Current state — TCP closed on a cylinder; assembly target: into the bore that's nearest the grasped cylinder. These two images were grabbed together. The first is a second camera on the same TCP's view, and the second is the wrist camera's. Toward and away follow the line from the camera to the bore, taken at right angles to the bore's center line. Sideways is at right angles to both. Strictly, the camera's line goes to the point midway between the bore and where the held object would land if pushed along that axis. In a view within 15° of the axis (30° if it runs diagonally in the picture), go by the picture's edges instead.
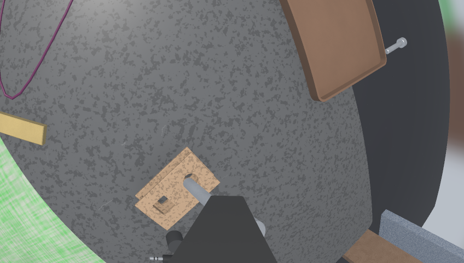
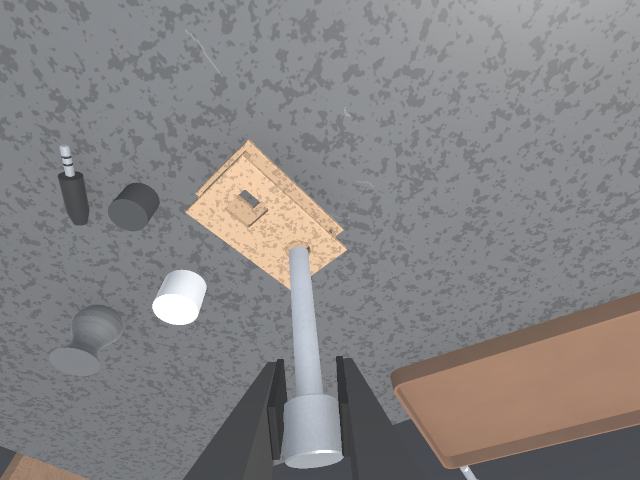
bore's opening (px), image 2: (297, 251)
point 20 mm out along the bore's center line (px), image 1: (197, 192)
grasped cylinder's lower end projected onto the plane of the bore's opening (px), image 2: (298, 245)
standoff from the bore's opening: 4.4 mm
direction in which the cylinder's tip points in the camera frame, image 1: [-0.54, -0.13, 0.83]
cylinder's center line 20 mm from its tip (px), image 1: (198, 192)

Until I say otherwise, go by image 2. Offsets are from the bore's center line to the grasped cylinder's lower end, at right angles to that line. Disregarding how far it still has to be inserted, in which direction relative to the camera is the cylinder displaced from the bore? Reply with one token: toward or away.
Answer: toward

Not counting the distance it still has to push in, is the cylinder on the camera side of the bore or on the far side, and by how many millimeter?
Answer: On the camera side, 3.4 mm.
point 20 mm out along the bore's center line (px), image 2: (296, 281)
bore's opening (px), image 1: (191, 180)
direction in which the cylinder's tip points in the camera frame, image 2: [-0.10, -0.71, 0.70]
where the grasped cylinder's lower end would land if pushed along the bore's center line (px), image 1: (186, 180)

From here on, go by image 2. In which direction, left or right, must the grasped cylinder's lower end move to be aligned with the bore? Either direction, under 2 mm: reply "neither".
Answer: neither

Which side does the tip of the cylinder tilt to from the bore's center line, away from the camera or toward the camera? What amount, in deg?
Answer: 10° toward

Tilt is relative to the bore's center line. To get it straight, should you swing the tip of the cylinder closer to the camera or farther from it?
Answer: farther

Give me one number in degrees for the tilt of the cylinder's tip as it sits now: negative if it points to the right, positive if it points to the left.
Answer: +4°
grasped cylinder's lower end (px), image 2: (298, 251)
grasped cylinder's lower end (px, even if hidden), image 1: (187, 182)
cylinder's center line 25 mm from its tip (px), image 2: (302, 299)

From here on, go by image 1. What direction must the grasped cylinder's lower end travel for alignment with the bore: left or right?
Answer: right

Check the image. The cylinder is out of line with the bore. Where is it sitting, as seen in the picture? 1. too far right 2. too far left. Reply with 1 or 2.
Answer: 2
